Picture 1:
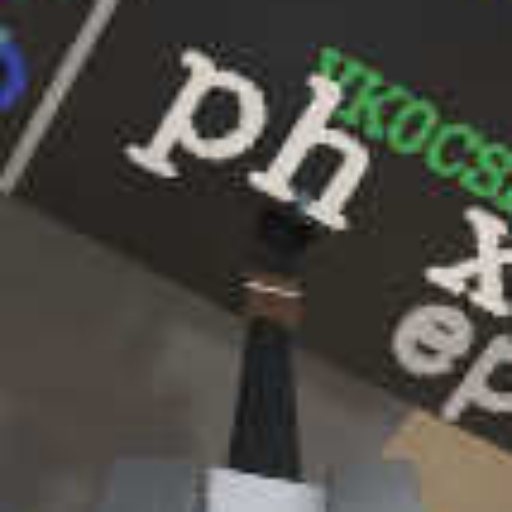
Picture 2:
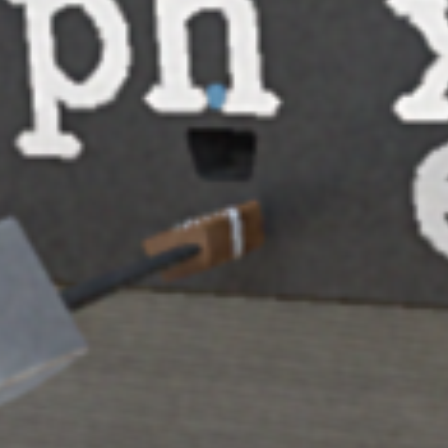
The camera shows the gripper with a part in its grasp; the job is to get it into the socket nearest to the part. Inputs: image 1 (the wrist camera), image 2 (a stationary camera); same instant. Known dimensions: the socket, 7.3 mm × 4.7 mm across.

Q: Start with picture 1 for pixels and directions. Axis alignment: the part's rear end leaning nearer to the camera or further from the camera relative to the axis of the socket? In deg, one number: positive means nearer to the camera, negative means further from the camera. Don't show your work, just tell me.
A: 0

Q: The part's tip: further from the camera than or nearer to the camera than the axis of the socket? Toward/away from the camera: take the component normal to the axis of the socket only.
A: further

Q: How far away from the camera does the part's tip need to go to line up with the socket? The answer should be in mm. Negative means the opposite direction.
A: -6.4

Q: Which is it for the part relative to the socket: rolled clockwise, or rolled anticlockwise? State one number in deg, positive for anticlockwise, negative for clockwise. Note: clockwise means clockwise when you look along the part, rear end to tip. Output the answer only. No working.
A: 17

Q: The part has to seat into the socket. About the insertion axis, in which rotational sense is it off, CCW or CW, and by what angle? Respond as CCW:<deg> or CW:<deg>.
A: CCW:17

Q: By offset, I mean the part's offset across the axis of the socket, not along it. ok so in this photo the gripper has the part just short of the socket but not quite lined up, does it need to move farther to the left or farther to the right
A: farther to the right
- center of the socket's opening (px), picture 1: (282, 233)
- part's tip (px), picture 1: (270, 287)
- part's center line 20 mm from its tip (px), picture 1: (267, 372)
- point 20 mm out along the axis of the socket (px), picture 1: (280, 313)
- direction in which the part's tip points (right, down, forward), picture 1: [0.00, -0.35, 0.94]
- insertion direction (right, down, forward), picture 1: [0.00, -0.35, 0.94]
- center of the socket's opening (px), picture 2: (222, 154)
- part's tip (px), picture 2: (236, 230)
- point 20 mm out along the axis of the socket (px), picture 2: (92, 204)
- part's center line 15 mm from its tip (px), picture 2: (141, 270)
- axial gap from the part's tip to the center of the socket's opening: 1.8 mm
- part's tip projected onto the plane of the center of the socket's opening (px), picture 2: (247, 225)
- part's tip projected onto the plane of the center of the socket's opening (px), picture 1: (270, 280)

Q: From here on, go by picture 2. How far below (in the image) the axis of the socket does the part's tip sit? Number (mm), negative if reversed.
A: 6.5

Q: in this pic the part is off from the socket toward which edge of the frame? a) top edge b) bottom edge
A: b
